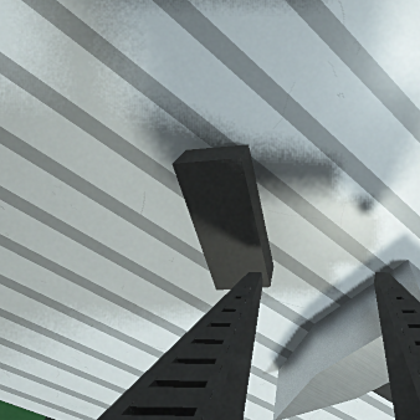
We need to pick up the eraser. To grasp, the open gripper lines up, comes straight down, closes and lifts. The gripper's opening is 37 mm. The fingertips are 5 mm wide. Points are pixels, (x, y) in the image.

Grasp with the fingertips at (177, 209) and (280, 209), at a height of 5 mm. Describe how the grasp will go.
It's held firmly, and lifts cleanly.
